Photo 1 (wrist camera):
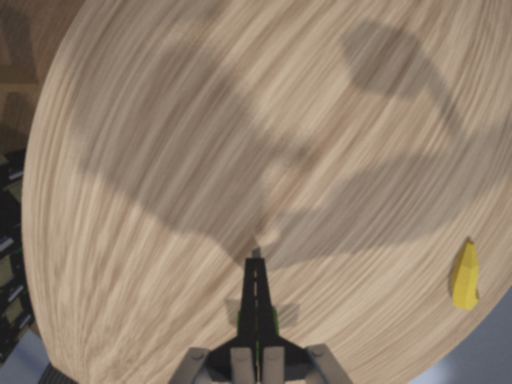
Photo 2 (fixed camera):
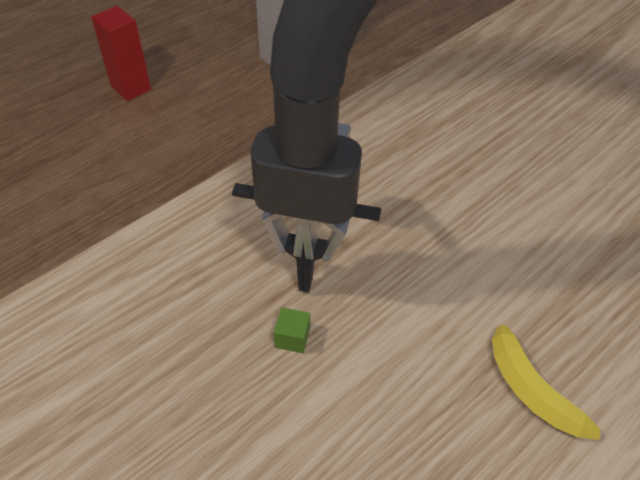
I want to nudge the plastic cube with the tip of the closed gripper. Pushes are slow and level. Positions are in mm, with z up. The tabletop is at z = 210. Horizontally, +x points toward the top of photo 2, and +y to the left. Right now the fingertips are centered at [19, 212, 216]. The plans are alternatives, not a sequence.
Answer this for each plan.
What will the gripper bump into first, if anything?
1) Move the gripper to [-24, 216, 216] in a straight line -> The plastic cube
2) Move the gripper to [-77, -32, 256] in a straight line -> Nothing
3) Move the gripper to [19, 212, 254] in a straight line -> Nothing
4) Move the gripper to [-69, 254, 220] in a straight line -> The plastic cube
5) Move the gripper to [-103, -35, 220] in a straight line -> The banana
